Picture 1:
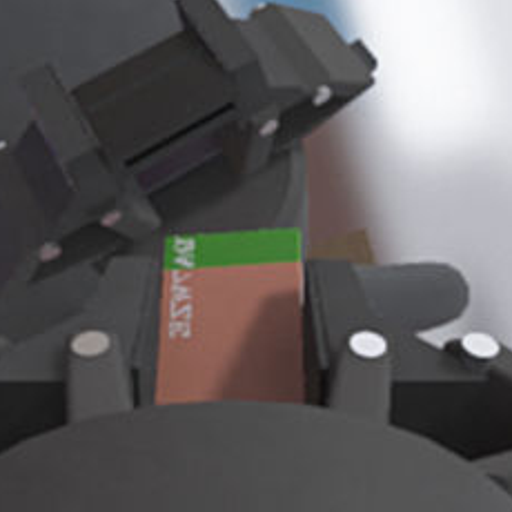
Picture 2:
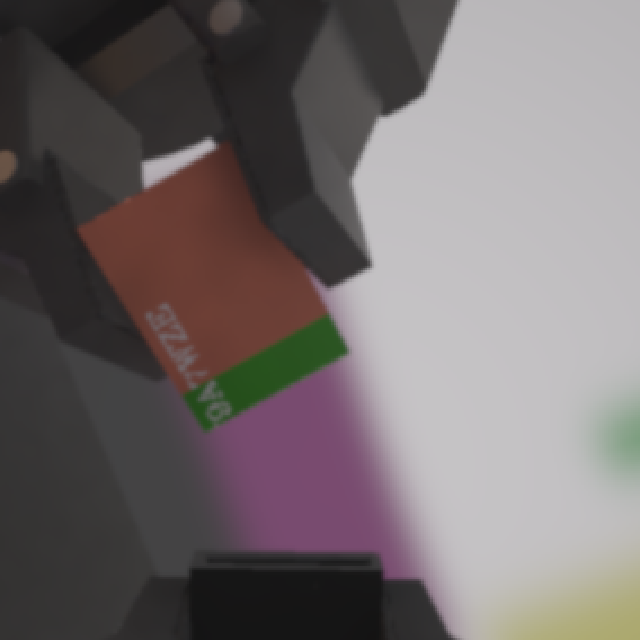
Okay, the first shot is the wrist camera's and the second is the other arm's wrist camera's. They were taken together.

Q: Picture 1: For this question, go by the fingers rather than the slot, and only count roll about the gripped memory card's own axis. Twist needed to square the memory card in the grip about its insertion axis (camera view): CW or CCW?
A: CW

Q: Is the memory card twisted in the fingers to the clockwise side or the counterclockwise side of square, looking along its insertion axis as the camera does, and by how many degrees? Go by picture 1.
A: the counterclockwise side, 11 degrees

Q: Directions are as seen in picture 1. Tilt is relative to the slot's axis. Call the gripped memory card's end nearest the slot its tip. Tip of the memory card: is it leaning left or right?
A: Right.

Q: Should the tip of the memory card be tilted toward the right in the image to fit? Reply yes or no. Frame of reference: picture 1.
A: no

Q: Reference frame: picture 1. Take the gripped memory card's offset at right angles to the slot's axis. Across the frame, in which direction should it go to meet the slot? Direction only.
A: right

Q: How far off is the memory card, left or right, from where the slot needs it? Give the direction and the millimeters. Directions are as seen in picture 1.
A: 2 mm left

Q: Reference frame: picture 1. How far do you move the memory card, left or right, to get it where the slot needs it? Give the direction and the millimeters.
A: 2 mm right
